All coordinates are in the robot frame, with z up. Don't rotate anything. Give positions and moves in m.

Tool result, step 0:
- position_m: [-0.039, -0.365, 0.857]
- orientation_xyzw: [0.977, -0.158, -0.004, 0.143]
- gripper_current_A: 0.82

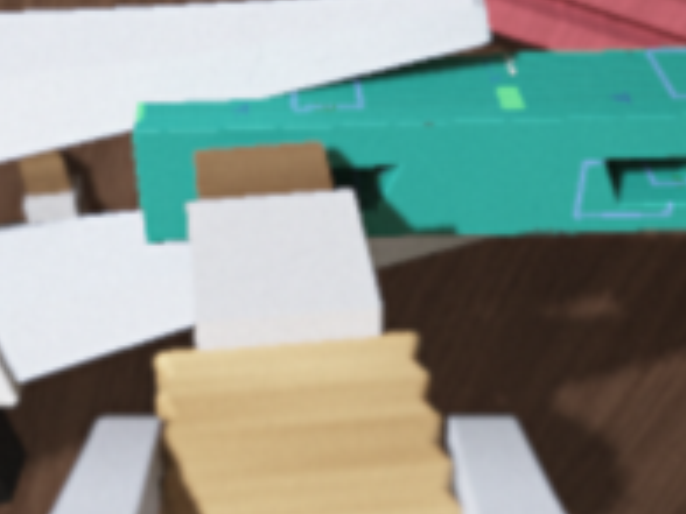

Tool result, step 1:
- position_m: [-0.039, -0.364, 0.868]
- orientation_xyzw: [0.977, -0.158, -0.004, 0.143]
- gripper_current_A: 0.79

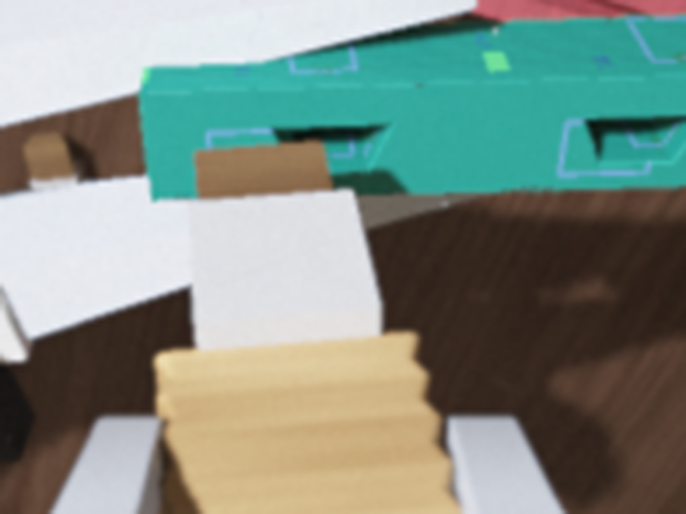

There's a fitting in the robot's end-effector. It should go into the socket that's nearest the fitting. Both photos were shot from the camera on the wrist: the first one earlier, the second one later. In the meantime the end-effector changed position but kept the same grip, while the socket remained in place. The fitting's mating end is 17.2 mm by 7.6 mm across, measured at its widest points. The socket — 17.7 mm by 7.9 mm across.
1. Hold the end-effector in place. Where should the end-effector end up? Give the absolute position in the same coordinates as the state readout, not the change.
[-0.039, -0.364, 0.868]
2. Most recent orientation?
[0.977, -0.158, -0.004, 0.143]
